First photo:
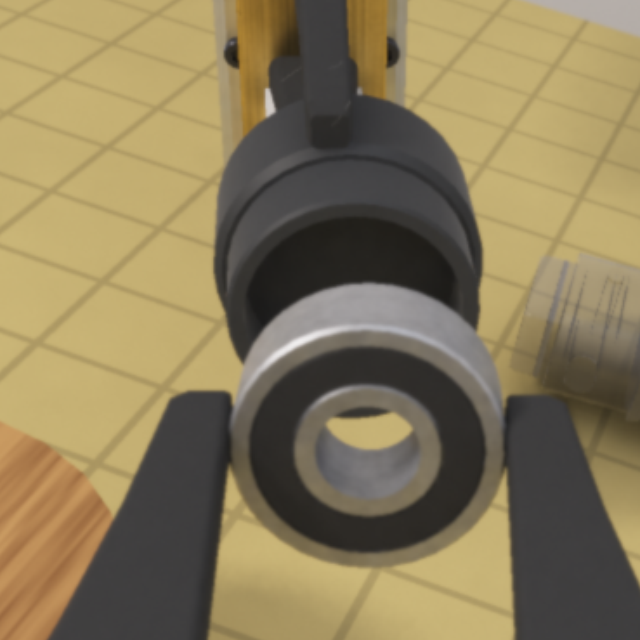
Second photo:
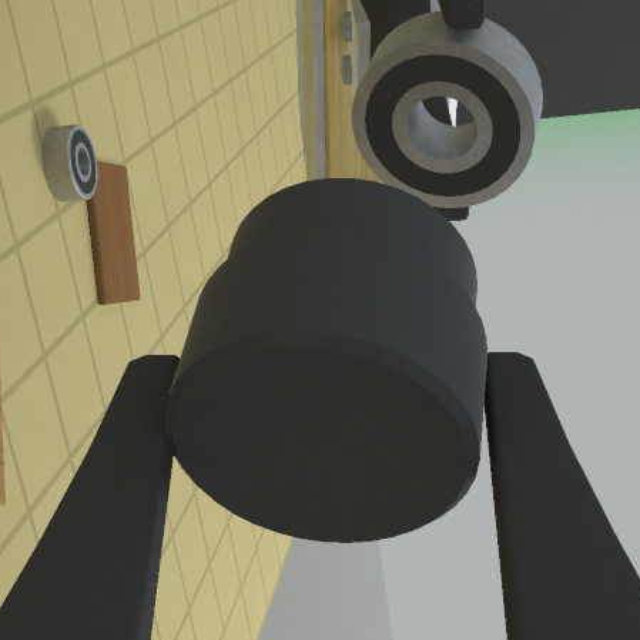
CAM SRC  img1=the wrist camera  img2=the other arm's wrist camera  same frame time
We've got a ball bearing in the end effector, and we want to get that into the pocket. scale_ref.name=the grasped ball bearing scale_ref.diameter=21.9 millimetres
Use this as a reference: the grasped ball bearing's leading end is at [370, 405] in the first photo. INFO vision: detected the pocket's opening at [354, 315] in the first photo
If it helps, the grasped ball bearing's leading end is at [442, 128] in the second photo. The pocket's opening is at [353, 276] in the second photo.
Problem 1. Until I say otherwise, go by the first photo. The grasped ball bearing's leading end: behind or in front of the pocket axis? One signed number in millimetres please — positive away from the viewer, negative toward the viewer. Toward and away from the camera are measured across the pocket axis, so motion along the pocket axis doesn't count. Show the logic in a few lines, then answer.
The first photo: leading end at [370, 405], pocket at [354, 315]
The second photo: leading end at [442, 128], pocket at [353, 276]
Let g be the gap along the axis, d the offset away from the first photo's camera, and s the offset to the right in the first photo
s ≈ 0.6 mm
In the first photo it looks 7.5 mm out along the axis: 0.5 g + 0.86 d = 7.5
In the second photo it looks 19.0 mm out along the axis: 0.67 g - 0.05 d + 0.74 s = 19.0
Solving: g = 27.2 mm, d = -7.1 mm
So: -7.1
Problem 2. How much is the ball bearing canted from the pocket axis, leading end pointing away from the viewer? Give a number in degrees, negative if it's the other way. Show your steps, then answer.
Leading end at [370, 405]
10 mm back along its center line: [367, 465]
If it were straight, that would be at [378, 476]
The difference has a component of 12.0 px toward the viewer
At about 10.41 px/mm, that's 12.0 / 10.41 = 1.2 mm
Its rear end leans asin(1.2 / 10) = 7° that way, so its leading end points away from the viewer
So: +7
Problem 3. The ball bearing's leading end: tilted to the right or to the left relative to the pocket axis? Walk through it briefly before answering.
Leading end at [370, 405]
10 mm back along its center line: [367, 465]
If it were straight, that would be at [378, 476]
The difference has a component of 9.8 px to the left
At about 12.94 px/mm, that's 9.8 / 12.94 = 0.8 mm
Its rear end leans asin(0.8 / 10) = 5° that way, so its leading end points to the right
So: right
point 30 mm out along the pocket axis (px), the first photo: [372, 494]
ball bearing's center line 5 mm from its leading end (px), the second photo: [449, 108]
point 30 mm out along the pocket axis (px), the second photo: [384, 110]
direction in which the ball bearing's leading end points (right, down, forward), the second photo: [-0.21, 0.66, -0.72]
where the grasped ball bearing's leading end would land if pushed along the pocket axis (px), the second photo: [422, 282]
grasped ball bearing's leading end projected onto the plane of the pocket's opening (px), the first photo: [354, 252]
